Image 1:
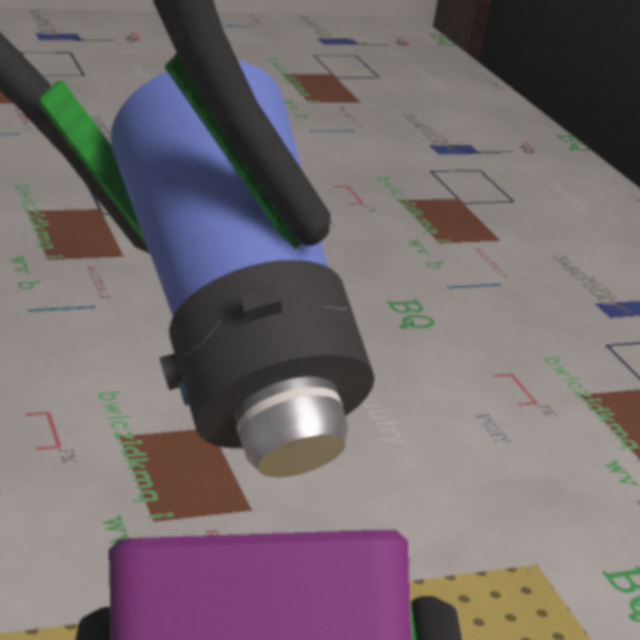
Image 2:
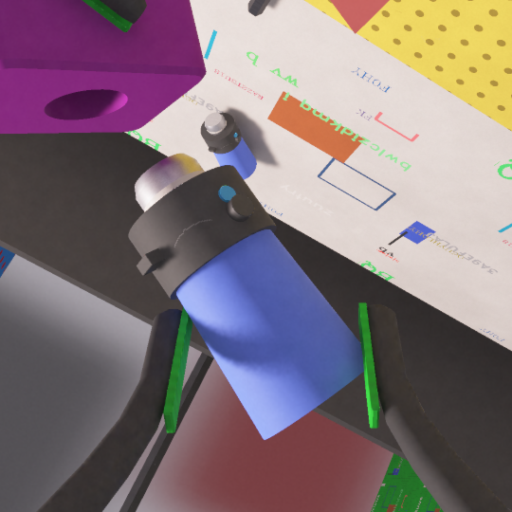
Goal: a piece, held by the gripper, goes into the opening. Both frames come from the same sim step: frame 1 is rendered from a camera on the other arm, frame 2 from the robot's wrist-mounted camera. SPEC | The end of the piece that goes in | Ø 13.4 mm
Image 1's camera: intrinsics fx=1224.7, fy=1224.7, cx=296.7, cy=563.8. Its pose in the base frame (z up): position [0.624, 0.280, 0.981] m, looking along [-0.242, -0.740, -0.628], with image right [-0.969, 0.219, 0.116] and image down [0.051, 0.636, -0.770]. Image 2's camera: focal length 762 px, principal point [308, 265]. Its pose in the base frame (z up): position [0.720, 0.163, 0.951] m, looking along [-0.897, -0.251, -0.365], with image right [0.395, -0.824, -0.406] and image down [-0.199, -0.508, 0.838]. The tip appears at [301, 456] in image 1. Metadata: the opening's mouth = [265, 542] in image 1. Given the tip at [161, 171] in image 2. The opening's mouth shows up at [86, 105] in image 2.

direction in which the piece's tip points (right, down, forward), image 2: [-0.58, -0.81, 0.09]
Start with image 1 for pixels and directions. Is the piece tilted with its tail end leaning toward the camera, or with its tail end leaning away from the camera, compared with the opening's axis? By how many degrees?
16.6° away
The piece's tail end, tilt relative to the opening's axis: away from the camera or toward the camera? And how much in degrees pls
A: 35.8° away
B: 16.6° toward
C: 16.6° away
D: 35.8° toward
C
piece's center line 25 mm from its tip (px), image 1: [248, 286]
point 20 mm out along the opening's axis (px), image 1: [259, 366]
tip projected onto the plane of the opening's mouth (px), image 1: [304, 546]
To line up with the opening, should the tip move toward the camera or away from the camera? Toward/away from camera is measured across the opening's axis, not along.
toward
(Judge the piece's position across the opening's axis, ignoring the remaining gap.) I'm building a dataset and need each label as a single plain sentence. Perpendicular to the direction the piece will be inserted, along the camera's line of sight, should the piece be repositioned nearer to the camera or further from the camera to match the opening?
It should be repositioned nearer to the camera.
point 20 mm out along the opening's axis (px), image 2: [111, 217]
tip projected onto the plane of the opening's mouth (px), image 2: [148, 114]
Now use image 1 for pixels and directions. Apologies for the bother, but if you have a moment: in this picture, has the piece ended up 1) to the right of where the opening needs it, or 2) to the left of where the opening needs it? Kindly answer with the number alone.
1
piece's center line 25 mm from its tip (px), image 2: [237, 281]
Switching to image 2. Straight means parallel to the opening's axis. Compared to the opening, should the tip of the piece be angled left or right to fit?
Right.
